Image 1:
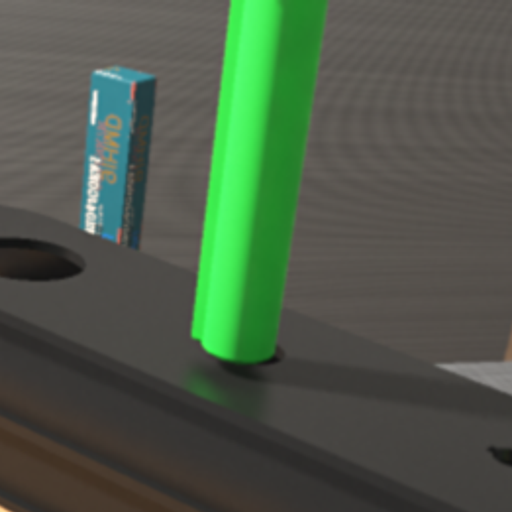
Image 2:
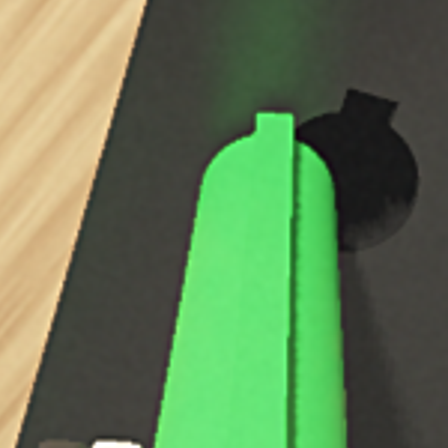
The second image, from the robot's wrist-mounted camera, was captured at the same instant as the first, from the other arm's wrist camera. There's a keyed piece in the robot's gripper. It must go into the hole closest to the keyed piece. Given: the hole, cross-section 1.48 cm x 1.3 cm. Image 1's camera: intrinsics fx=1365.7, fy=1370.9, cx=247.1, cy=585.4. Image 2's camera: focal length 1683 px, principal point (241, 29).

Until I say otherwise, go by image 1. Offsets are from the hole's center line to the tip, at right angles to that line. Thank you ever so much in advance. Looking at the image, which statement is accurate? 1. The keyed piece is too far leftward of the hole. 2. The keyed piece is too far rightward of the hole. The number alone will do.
1
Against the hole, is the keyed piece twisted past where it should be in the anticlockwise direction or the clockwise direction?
anticlockwise
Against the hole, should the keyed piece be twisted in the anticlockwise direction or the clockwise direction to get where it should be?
clockwise
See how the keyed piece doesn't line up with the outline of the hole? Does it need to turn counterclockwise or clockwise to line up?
clockwise
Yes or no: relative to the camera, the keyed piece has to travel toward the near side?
No
